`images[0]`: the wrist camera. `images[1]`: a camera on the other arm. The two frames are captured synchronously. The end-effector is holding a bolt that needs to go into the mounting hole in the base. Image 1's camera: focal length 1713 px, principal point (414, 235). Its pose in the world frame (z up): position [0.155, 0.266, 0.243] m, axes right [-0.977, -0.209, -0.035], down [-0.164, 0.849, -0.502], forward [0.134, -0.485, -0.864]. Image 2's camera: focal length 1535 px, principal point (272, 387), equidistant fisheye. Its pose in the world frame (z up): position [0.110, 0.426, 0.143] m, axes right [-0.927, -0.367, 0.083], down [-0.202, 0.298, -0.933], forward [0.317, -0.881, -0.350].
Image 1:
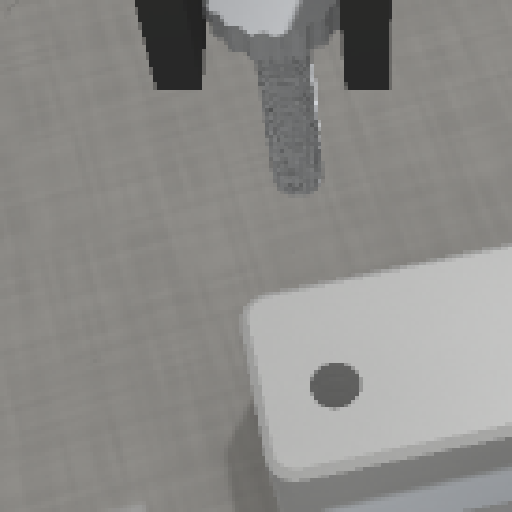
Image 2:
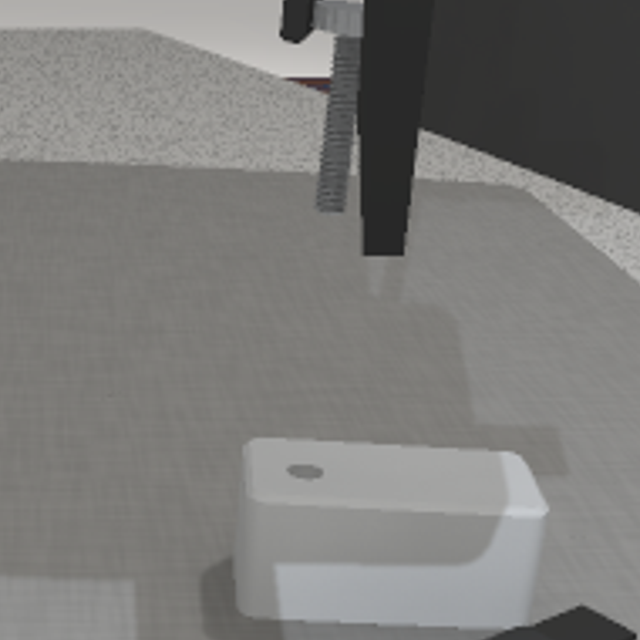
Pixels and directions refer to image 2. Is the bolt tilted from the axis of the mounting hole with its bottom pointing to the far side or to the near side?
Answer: far side

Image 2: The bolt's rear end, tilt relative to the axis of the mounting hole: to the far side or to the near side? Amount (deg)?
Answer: near side, 2°

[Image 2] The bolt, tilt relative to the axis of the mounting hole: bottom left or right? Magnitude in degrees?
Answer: left, 2°

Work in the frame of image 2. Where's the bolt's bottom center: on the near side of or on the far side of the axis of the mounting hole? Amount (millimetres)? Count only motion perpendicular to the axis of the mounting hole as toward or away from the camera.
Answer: far side, 2.8 mm
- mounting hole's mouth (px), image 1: (335, 385)
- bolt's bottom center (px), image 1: (298, 176)
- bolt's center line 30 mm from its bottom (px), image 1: (279, 23)
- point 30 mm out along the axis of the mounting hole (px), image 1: (317, 282)
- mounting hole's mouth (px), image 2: (305, 471)
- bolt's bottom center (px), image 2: (329, 211)
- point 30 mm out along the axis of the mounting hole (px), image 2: (319, 323)
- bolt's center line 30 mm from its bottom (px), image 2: (349, 50)
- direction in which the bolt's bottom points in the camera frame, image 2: [-0.11, 0.92, 0.38]
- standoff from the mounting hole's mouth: 50.6 mm
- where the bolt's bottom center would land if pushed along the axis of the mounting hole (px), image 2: (304, 465)
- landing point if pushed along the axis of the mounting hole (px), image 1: (331, 367)

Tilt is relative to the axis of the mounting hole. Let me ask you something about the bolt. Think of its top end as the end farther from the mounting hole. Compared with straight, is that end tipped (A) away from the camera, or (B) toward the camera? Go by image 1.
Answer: B

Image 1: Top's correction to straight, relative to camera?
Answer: 2° away from the camera.
